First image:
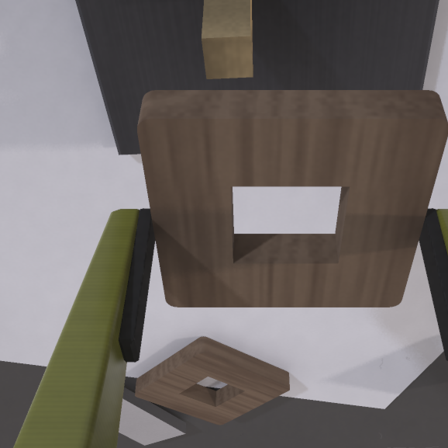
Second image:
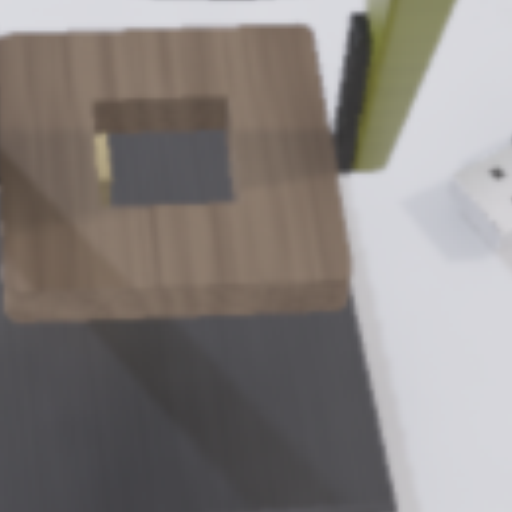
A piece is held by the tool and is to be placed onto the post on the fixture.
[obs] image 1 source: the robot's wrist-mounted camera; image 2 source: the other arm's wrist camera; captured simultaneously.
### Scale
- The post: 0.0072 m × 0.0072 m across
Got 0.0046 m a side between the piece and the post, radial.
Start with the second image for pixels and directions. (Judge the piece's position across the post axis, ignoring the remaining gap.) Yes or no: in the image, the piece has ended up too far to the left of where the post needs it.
No

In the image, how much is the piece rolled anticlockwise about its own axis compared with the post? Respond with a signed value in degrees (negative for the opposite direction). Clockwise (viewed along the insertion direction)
-3

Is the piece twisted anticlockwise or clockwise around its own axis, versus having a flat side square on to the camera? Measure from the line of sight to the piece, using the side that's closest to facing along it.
anticlockwise

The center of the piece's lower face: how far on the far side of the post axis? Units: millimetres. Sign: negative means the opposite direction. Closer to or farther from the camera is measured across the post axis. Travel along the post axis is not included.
-14.0

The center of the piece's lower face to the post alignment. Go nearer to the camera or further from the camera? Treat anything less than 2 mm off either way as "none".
further

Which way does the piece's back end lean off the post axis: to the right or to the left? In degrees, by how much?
left, 1°

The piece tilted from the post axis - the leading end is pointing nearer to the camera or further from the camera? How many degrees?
nearer, 2°
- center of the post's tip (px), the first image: [227, 58]
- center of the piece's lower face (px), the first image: [286, 197]
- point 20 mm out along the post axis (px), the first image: [225, 149]
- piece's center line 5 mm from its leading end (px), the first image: [287, 221]
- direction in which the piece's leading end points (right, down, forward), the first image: [0.00, -0.74, 0.67]
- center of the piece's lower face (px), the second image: [163, 184]
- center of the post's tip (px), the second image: [80, 158]
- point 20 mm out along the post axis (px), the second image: [85, 58]
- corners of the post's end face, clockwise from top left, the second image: [50, 138], [105, 134], [111, 178], [55, 182]
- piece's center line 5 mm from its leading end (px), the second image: [165, 157]
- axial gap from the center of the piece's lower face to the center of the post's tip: 14.3 mm
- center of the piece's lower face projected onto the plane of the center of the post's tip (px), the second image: [157, 252]
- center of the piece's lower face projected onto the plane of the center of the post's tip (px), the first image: [282, 135]

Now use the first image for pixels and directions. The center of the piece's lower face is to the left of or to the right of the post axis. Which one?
right
